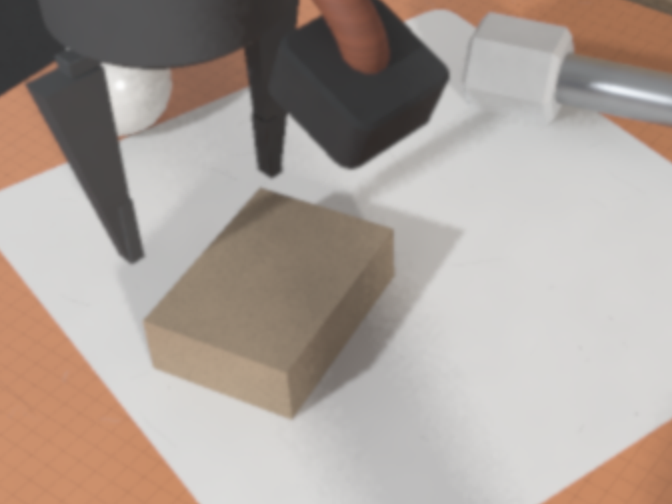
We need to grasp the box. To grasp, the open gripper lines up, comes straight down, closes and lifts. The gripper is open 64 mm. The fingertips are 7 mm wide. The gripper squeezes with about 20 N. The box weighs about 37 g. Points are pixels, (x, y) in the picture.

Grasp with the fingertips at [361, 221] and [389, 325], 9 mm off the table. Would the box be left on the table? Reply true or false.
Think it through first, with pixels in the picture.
Way in: clear.
The fingers overlap it by 17 mm from their tips.
They meet a corner or a slope.
That's too steep for friction to hold.
Answer: true
